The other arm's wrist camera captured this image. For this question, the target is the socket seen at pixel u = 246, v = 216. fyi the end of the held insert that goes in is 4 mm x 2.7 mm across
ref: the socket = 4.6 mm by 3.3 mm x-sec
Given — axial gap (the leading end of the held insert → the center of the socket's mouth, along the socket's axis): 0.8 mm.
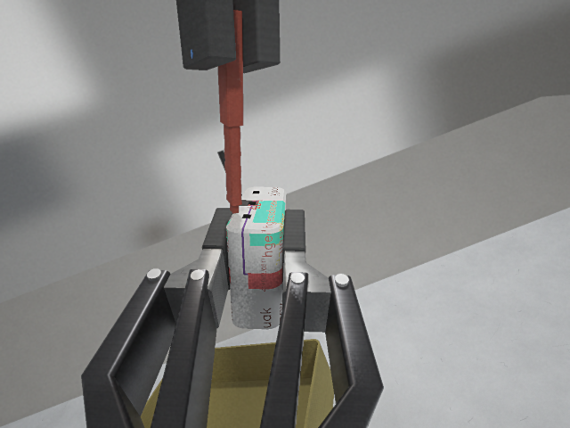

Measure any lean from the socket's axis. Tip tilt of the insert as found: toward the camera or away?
As found, the tip is tilted 4° away from the camera.
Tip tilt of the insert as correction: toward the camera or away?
As correction, the tip should be tilted 4° toward the camera.
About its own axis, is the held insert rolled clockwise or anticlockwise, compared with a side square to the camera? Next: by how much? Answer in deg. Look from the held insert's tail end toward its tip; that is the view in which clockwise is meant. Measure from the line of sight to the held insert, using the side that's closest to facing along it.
Hard to tell from this view: probably between 3° clockwise and 46° anticlockwise. I'd look again from closer, or from another side.
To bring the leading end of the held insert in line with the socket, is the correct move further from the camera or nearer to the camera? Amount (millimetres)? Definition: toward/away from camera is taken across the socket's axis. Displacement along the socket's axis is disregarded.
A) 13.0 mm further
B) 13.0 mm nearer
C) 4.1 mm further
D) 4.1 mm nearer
D
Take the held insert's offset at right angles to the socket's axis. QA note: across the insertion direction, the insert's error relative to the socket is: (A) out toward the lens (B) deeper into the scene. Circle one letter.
B
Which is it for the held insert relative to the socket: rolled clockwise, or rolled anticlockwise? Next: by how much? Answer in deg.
Can't tell exactly from this view: probably between 18° anticlockwise and 68° anticlockwise. A closer look or another angle would help.
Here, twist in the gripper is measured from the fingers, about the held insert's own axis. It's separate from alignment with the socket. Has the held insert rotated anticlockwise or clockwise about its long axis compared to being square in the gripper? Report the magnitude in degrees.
Hard to tell from this view: probably between 21° clockwise and 28° anticlockwise. I'd look again from closer, or from another side.
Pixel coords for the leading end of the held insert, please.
x=234, y=211
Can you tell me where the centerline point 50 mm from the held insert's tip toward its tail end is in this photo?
x=230, y=86
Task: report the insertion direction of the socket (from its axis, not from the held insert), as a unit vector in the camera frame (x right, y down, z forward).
[-0.01, 0.93, 0.37]
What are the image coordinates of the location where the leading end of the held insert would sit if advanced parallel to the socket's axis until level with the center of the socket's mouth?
x=234, y=213
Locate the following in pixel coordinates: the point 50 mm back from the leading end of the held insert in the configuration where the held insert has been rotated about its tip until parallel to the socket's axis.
x=228, y=85
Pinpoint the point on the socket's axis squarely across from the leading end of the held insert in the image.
x=246, y=214
